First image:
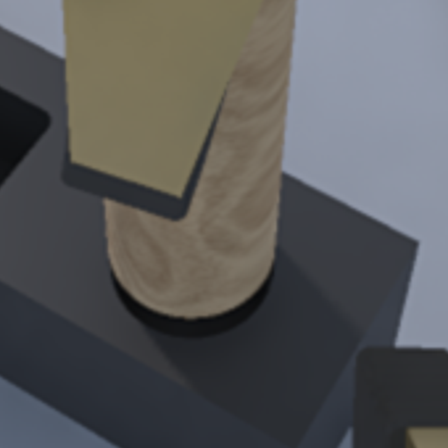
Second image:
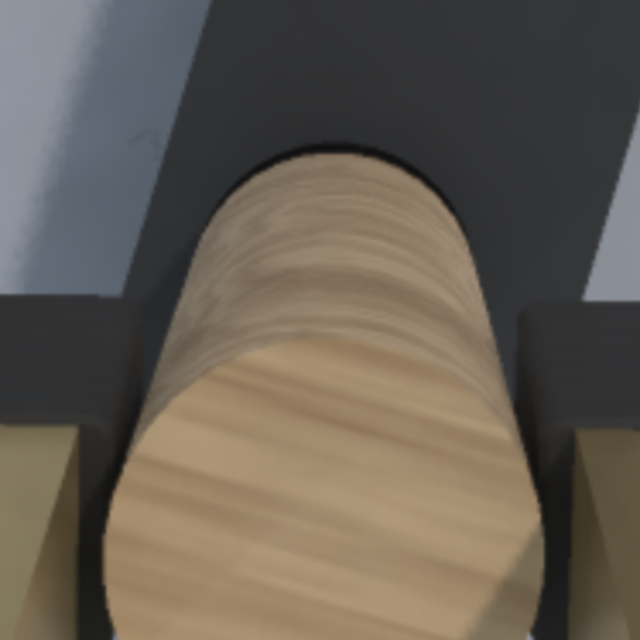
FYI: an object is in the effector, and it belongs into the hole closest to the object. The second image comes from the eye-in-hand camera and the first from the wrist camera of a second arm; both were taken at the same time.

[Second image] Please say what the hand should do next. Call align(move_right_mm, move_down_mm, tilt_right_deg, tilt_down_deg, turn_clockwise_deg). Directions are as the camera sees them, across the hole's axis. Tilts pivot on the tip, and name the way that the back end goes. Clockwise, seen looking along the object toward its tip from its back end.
align(0.1, 0.1, 0, 0, 0)
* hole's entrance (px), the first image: [192, 263]
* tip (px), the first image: [191, 241]
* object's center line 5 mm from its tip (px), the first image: [191, 224]
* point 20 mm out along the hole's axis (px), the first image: [192, 194]
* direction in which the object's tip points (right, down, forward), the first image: [-0.02, 0.62, 0.78]
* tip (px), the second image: [332, 298]
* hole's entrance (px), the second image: [333, 283]
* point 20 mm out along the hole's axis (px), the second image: [332, 333]
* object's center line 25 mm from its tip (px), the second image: [330, 365]
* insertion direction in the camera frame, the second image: [-0.05, 0.02, 1.00]
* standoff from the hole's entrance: 7 mm
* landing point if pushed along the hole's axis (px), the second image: [333, 282]
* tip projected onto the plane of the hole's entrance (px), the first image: [191, 263]
